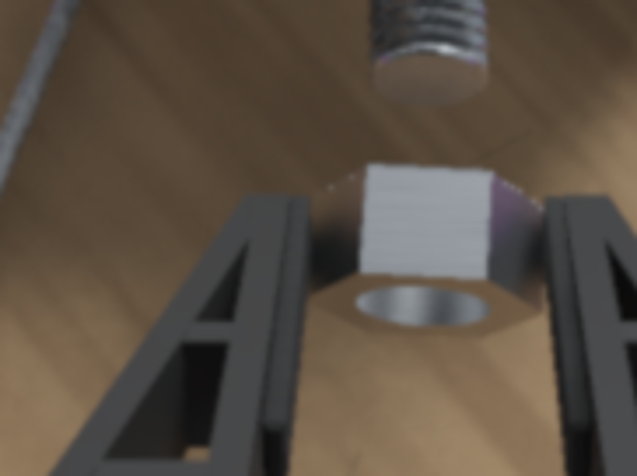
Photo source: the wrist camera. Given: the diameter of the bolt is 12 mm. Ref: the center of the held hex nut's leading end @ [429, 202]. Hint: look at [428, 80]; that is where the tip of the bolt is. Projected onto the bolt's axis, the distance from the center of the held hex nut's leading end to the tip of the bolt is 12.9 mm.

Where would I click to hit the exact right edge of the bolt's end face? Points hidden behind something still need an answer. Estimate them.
[487, 80]
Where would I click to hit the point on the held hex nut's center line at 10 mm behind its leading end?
[423, 304]
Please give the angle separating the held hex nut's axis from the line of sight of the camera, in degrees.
71
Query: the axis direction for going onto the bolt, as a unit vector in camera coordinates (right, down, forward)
[0.00, -0.88, 0.47]
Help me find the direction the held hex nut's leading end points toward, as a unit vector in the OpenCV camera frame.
[0.06, -0.92, 0.39]
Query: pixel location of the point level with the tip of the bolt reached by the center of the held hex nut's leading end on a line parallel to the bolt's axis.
[429, 81]
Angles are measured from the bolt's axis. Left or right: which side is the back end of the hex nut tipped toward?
Left
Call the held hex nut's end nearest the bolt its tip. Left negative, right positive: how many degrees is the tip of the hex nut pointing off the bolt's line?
3°
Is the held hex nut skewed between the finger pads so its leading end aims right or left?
right
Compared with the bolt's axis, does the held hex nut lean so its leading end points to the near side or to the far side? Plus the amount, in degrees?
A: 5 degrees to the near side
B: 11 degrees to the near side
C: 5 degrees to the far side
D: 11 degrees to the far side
A
